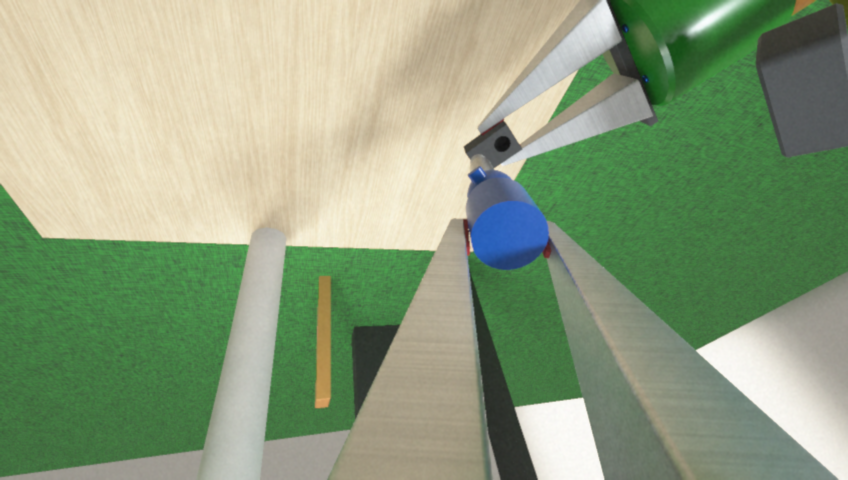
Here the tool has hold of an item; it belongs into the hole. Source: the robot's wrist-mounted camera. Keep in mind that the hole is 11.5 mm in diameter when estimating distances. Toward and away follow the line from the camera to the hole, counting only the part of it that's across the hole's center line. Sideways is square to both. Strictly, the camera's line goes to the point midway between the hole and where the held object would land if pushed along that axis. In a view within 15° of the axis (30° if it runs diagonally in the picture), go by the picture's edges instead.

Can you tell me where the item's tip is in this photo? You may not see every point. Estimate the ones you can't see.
(478, 162)

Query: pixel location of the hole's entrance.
(502, 144)

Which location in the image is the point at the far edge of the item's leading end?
(481, 169)

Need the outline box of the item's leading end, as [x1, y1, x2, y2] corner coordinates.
[470, 154, 486, 170]

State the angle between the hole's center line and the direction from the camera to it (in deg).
20 degrees

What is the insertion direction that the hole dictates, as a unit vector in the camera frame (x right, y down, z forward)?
[0.00, -0.51, 0.86]

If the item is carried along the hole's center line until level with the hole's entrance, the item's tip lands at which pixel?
(474, 152)

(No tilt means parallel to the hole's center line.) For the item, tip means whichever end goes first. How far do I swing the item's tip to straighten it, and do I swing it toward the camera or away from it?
6°, toward the camera
